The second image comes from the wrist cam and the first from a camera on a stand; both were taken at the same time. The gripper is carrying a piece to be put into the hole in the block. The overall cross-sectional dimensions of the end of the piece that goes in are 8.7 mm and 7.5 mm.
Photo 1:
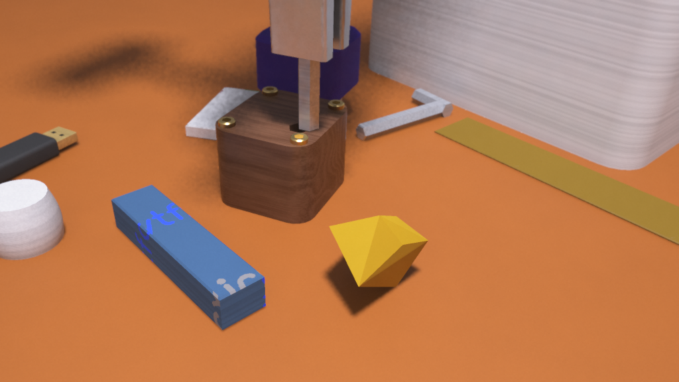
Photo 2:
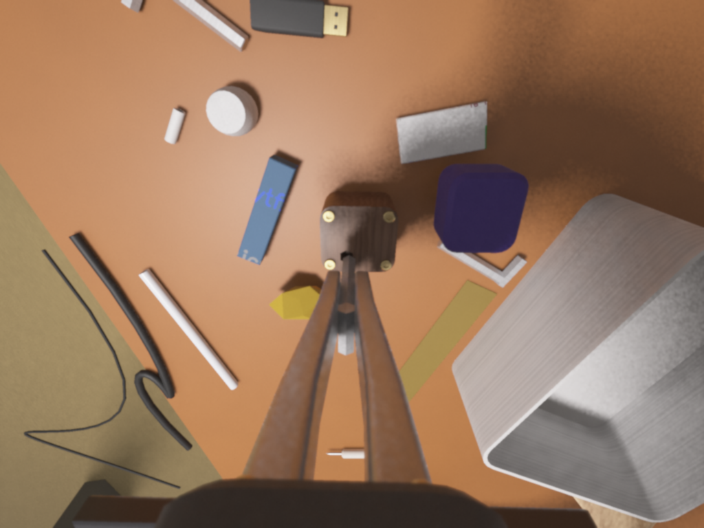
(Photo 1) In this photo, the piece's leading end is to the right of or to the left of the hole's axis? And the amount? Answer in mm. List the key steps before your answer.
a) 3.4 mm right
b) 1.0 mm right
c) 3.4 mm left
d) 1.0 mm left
Tip at x=308, y=127, hole at x=299, y=127
Gap along the axis ≈ 0.2 mm
Pushed straight in, it lands at x=308, y=127
Its miss has a component of 8.9 px to the right
Scale that way ≈ 2.61 px/mm
Offset = 8.9 / 2.61 = 3.4 mm
Answer: a
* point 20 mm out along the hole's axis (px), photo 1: x=299, y=78
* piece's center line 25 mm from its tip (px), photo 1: x=309, y=64
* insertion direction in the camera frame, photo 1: [-0.04, 0.85, 0.53]
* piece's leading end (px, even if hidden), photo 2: x=349, y=261
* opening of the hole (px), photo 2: x=346, y=256
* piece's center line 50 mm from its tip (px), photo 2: x=346, y=307
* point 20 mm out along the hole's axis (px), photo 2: x=345, y=272
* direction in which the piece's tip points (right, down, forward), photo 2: [0.02, -0.46, 0.89]
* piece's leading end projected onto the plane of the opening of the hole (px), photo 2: x=349, y=261
